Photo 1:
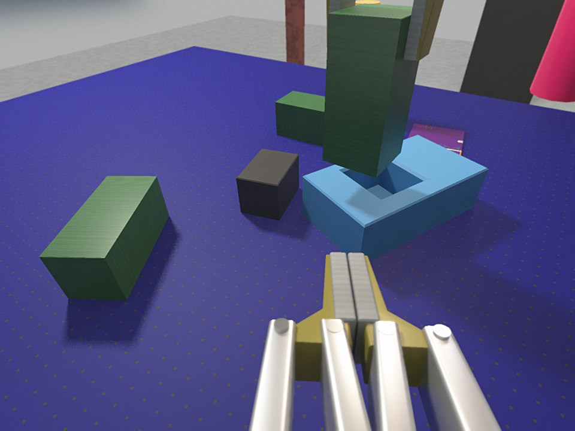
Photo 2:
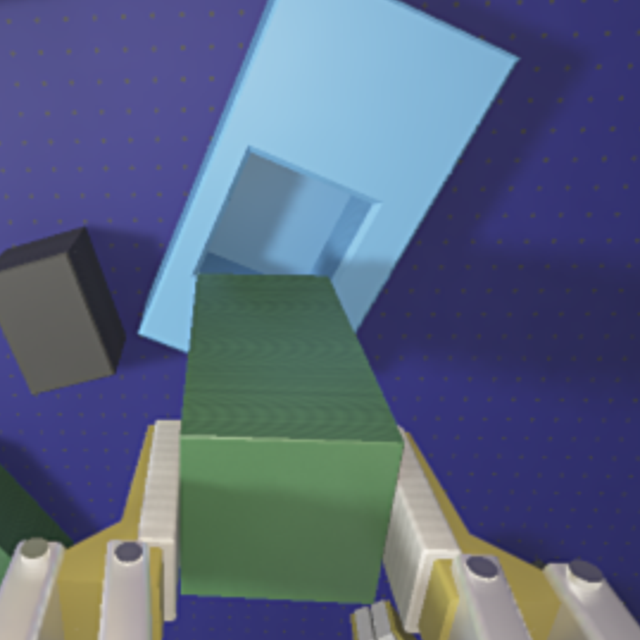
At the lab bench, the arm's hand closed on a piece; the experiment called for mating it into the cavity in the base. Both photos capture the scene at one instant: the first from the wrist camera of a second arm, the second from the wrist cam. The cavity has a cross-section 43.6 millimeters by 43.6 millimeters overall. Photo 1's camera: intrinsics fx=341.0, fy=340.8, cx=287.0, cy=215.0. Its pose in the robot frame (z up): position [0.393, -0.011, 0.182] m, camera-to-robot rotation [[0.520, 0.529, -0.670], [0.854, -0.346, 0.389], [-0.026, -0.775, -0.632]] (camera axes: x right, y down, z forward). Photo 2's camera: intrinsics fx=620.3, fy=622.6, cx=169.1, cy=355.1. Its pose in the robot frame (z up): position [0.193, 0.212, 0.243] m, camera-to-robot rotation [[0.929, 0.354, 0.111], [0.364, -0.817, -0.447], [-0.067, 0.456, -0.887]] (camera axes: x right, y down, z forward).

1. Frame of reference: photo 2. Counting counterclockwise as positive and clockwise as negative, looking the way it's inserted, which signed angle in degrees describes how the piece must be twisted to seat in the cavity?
-22°
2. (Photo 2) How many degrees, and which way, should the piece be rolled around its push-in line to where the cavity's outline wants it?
22° clockwise.
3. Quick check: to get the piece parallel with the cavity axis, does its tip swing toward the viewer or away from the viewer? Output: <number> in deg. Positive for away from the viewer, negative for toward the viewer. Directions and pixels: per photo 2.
0
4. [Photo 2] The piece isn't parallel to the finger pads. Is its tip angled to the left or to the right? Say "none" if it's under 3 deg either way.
none
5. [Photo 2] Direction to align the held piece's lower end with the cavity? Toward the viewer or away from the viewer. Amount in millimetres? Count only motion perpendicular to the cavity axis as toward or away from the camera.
Toward, 20.3 mm
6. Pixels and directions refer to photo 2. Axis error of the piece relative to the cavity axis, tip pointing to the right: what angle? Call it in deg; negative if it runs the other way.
0
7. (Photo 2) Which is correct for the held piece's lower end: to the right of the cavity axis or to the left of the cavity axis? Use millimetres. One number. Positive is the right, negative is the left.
-14.1
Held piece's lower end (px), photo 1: (361, 156)
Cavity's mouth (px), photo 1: (382, 174)
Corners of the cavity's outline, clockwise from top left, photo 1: (342, 170), (383, 155), (424, 178), (381, 197)
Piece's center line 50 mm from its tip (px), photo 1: (371, 83)
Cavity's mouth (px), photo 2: (283, 241)
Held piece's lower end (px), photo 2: (258, 333)
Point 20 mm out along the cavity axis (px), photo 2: (289, 260)
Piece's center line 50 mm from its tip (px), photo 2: (269, 418)
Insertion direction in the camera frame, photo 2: [0.07, -0.46, 0.89]
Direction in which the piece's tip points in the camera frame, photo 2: [0.07, -0.45, 0.89]
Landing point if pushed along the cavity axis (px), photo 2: (254, 305)
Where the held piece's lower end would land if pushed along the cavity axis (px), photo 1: (358, 185)
